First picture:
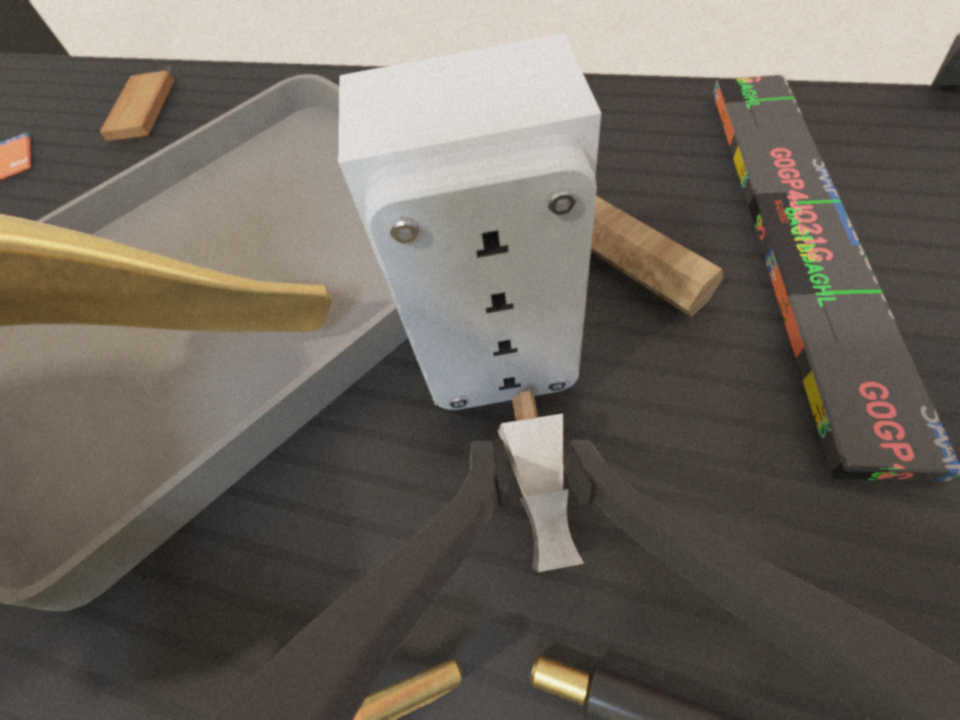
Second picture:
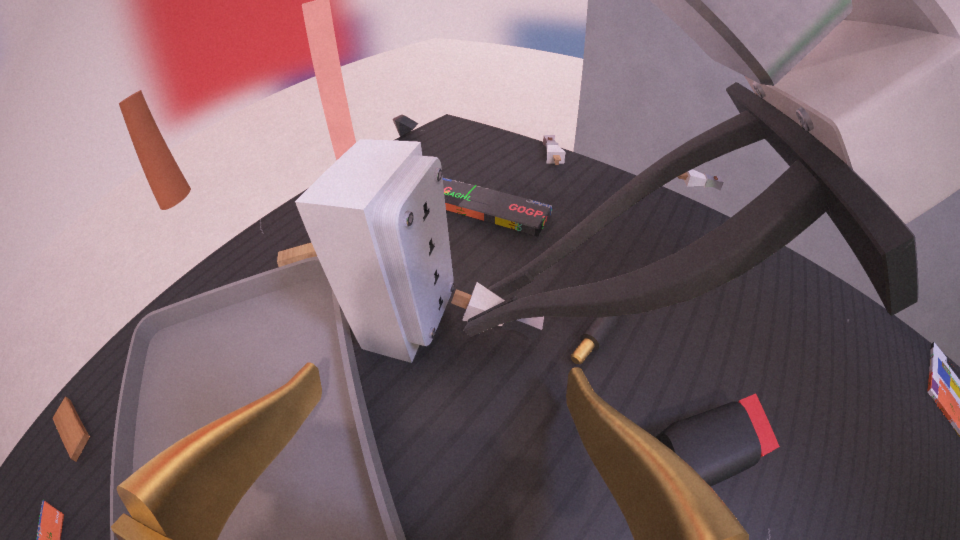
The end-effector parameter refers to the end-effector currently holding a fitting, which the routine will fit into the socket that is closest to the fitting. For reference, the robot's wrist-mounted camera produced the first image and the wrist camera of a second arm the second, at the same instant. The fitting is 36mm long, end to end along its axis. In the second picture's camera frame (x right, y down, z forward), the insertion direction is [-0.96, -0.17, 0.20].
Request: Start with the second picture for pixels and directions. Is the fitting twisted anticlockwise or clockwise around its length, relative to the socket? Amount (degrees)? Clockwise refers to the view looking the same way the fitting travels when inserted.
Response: clockwise, 6.4 degrees
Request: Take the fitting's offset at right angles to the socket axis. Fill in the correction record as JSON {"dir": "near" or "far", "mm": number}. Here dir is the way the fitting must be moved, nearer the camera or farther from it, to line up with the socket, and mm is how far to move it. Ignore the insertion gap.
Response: {"dir": "far", "mm": 1}
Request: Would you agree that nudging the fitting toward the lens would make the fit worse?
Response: Yes
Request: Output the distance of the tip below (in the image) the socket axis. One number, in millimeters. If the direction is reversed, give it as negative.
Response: -4
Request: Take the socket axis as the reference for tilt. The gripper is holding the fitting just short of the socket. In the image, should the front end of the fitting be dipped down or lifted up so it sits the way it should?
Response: down
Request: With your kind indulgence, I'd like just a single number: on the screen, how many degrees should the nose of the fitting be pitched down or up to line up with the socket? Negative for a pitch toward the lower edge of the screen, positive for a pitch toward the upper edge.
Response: -10.0°
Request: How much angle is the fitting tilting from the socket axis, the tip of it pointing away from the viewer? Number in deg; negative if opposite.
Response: -13.5
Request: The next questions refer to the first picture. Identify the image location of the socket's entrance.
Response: (509, 383)
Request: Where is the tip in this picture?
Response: (523, 394)
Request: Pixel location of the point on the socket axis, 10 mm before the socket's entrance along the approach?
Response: (517, 422)
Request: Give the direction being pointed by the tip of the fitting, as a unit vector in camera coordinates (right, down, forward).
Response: [-0.17, -0.95, 0.28]
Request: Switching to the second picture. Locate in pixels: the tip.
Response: (454, 295)
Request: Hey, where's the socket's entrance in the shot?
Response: (440, 302)
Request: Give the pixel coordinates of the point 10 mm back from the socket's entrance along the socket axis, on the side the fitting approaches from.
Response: (464, 307)
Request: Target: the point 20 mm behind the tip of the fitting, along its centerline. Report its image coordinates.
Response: (502, 313)
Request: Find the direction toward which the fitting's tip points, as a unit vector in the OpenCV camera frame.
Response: [-0.93, -0.36, -0.02]
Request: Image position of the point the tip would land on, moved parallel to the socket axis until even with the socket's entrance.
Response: (441, 292)
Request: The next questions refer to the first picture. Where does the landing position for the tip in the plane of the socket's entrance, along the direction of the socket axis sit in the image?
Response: (519, 374)
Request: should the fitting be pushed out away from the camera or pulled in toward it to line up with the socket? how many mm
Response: pushed out away from the camera, 3 mm
